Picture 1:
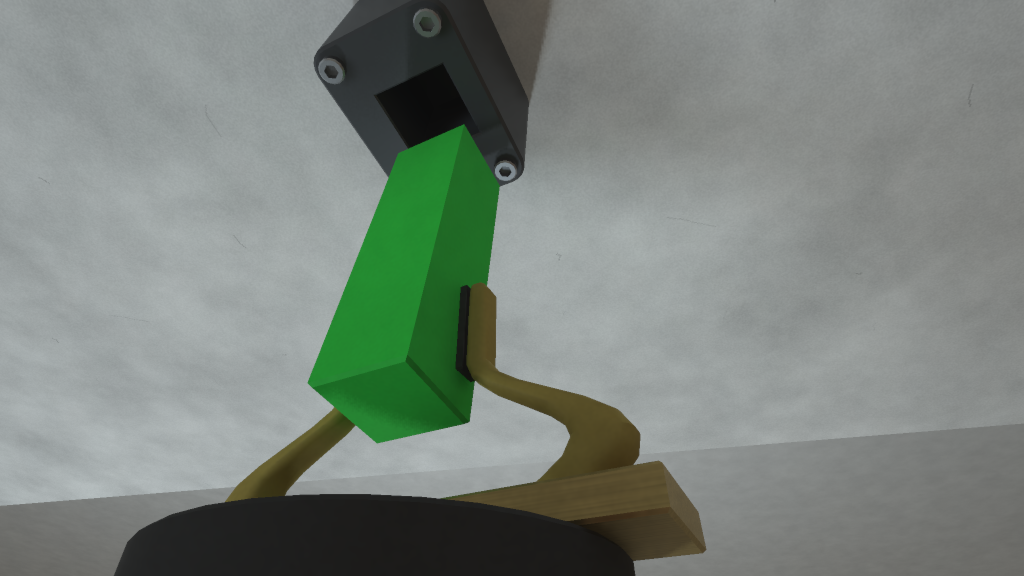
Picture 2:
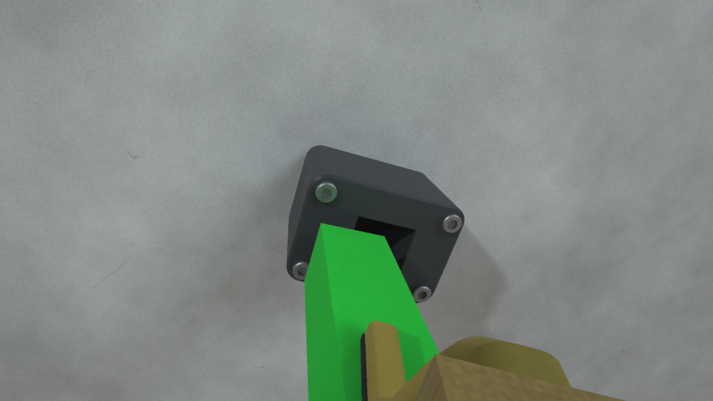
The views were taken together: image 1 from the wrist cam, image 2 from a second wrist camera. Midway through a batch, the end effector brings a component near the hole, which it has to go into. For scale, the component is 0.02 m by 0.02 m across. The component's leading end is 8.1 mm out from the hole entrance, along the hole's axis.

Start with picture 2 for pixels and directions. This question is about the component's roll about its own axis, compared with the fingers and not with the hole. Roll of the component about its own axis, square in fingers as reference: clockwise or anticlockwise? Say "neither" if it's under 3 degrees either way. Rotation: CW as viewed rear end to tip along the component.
neither

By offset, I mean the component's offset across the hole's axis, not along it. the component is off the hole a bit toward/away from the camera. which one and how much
toward, 6.4 mm

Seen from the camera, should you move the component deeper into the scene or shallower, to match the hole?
Deeper

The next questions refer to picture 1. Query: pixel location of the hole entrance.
(428, 114)

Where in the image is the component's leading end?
(450, 168)

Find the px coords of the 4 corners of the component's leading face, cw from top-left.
(402, 152), (463, 126), (496, 183), (438, 206)

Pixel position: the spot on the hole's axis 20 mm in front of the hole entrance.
(415, 153)

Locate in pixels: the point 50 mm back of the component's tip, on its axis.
(417, 299)

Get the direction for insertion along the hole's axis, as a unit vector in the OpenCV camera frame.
[0.06, -0.69, 0.72]

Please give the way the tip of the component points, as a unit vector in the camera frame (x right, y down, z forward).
[0.06, -0.69, 0.72]

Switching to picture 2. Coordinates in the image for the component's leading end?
(343, 257)

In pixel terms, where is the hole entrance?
(378, 251)

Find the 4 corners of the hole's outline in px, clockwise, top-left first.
(358, 217), (416, 230), (395, 282), (340, 270)

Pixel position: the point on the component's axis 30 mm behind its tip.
(358, 320)

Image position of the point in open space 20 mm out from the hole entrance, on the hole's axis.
(391, 284)

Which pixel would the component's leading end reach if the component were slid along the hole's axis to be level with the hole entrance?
(341, 245)

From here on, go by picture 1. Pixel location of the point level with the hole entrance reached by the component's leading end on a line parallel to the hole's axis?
(454, 153)
